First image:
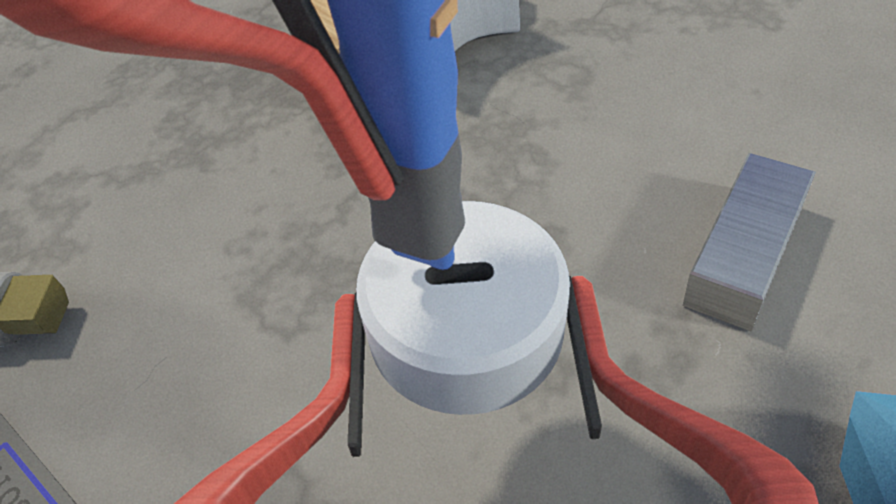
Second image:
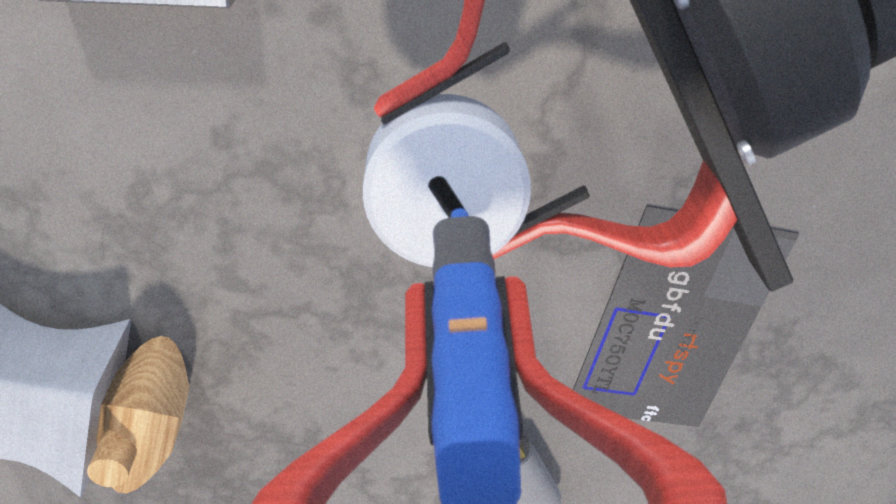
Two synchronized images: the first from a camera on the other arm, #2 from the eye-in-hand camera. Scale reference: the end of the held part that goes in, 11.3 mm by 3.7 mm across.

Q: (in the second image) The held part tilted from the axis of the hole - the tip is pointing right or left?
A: Right

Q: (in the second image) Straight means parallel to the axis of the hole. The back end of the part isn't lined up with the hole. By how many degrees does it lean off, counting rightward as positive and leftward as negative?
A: -2°

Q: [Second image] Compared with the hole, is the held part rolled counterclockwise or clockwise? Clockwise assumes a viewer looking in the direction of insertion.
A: Clockwise

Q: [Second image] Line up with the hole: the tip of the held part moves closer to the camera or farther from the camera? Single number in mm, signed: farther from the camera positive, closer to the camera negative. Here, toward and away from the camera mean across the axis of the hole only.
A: -6

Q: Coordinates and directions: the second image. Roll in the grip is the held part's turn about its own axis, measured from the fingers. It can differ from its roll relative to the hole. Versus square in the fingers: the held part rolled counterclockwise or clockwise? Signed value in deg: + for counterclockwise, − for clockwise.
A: 0
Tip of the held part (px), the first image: (422, 254)
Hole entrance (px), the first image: (459, 273)
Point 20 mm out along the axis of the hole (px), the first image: (452, 193)
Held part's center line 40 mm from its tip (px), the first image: (396, 48)
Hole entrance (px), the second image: (447, 199)
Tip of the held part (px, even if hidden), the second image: (461, 231)
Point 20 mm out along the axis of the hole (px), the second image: (452, 240)
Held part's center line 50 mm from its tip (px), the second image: (471, 376)
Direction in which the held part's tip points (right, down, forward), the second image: [-0.02, -0.47, 0.88]
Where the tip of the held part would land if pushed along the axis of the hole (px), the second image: (459, 221)
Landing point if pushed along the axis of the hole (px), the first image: (425, 273)

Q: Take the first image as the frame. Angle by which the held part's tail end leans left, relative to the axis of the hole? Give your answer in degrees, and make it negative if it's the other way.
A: -1

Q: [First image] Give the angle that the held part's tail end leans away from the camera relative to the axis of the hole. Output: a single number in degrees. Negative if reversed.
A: 2

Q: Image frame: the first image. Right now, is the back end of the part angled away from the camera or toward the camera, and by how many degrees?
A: Away from the camera, 2 degrees
